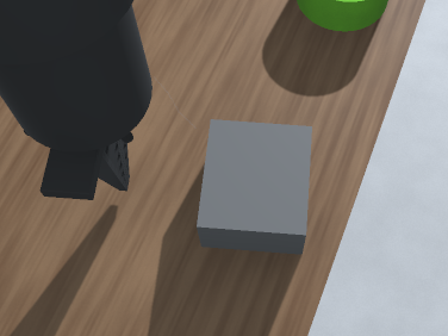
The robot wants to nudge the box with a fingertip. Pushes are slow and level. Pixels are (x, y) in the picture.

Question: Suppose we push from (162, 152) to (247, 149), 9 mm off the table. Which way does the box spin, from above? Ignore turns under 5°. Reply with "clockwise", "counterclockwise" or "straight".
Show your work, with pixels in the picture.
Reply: In the picture, it goes mostly right.
The center of mass is at (256, 186).
The push's line passes above the center of mass.
Pushing right, above the center of mass, turns it clockwise.
Answer: clockwise
